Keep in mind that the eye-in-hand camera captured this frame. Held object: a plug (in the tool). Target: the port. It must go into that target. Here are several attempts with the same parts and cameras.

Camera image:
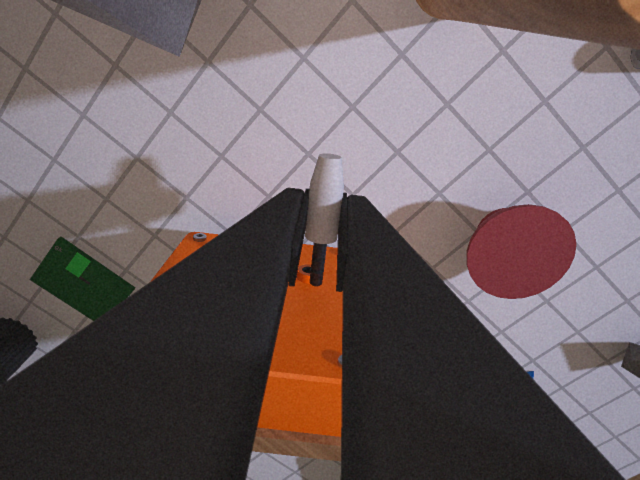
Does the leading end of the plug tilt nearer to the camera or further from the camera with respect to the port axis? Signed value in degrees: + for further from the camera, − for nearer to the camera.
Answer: -2

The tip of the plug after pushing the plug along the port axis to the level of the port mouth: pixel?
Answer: (315, 284)

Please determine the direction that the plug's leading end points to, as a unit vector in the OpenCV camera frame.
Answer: [-0.10, 0.91, 0.41]

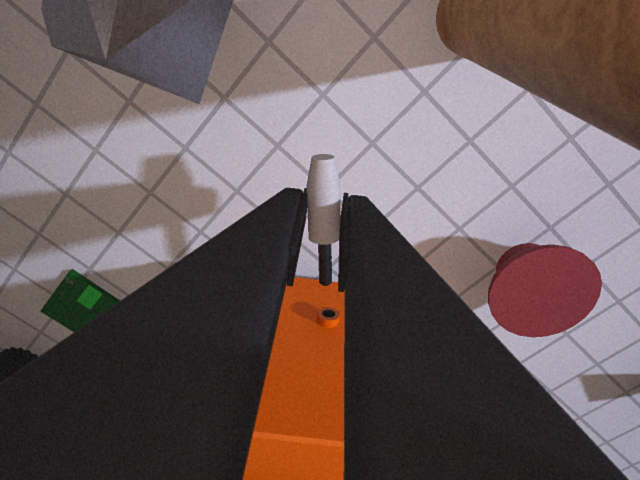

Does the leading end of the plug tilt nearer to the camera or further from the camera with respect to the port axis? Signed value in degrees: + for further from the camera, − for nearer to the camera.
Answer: 0

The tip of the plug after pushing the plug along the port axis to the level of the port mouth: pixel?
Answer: (322, 310)

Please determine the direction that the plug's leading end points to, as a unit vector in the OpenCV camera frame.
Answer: [0.02, 0.90, 0.44]

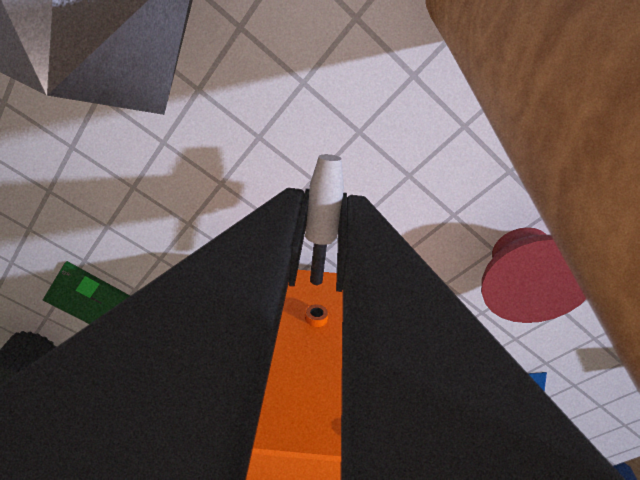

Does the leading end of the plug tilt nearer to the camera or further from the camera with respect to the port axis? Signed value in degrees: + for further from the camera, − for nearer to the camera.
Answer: -9

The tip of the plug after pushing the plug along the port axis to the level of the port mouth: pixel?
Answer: (314, 305)

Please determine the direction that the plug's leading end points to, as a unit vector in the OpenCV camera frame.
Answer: [-0.10, 0.89, 0.45]
